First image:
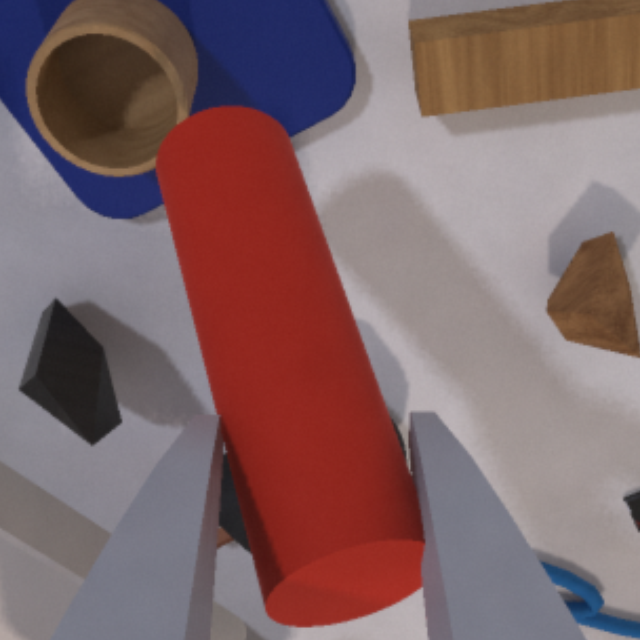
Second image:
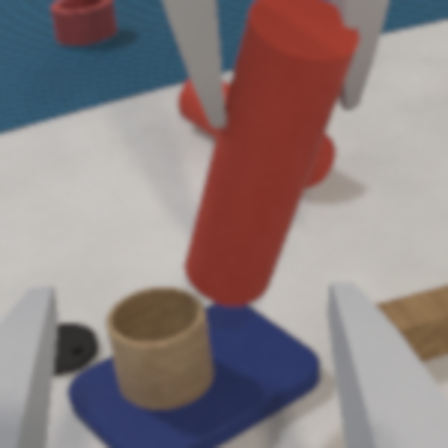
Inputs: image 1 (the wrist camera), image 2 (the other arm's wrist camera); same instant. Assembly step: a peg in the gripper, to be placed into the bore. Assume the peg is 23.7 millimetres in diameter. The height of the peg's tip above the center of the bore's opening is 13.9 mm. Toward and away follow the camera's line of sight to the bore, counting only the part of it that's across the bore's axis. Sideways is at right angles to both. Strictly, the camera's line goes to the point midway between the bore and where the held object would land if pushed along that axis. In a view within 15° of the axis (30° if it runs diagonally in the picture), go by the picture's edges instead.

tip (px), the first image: (225, 162)
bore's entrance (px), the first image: (107, 104)
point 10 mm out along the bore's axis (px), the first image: (98, 125)
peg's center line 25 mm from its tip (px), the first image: (257, 268)
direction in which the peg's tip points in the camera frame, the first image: [-0.31, -0.81, 0.50]
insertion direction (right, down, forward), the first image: [-0.09, -0.62, 0.78]
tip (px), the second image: (228, 270)
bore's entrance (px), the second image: (155, 314)
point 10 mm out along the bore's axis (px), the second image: (149, 285)
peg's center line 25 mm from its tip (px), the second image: (247, 207)
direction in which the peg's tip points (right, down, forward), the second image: [-0.24, 0.61, 0.76]
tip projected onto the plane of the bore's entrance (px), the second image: (232, 312)
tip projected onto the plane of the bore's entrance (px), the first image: (230, 131)
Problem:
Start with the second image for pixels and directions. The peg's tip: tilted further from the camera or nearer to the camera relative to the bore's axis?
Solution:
further
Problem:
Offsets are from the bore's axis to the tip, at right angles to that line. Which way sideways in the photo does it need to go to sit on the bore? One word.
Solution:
left
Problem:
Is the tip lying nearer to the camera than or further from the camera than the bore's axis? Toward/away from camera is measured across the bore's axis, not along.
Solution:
nearer
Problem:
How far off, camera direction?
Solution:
4.2 mm too close to the camera.
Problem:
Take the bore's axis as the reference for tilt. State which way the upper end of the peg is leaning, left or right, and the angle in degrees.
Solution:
Right, 14 degrees
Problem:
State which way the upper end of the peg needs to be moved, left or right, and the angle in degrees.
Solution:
Left, 14 degrees
